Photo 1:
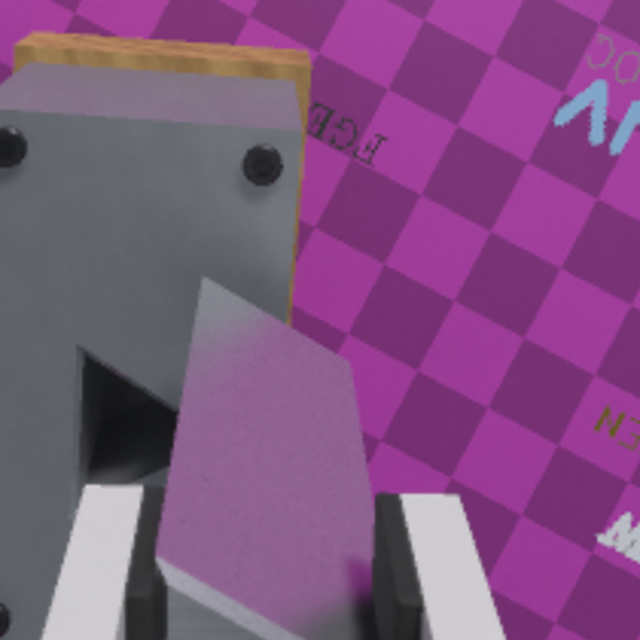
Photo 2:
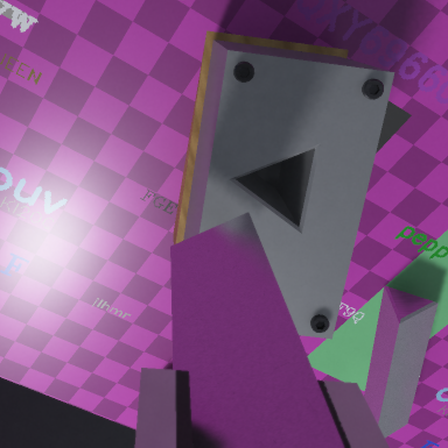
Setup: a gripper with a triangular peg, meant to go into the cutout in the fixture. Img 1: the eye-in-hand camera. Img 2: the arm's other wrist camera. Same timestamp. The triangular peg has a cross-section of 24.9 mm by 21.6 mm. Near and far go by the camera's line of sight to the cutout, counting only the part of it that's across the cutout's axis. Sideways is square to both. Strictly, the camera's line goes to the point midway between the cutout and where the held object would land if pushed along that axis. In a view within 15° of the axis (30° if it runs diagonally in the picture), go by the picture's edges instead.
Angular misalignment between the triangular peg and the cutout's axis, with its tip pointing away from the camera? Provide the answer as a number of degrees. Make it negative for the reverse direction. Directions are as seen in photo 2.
0

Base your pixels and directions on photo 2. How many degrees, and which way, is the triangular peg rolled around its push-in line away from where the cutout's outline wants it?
3° counterclockwise.

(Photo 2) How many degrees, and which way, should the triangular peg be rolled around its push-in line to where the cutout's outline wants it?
3° clockwise.

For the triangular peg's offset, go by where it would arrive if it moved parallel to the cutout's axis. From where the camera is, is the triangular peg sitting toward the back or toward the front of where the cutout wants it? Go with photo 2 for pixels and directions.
back

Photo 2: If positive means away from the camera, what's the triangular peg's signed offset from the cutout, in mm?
+6.7 mm
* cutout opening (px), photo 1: [126, 437]
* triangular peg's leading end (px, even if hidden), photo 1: [251, 356]
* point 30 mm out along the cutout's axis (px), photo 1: [108, 515]
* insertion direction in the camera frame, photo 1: [0.03, -0.25, 0.97]
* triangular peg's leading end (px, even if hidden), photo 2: [218, 248]
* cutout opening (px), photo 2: [283, 186]
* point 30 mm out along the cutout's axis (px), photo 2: [306, 221]
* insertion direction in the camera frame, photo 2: [0.00, -0.27, 0.96]
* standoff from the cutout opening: 11.2 mm
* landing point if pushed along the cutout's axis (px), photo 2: [215, 233]
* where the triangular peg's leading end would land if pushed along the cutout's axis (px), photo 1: [251, 334]
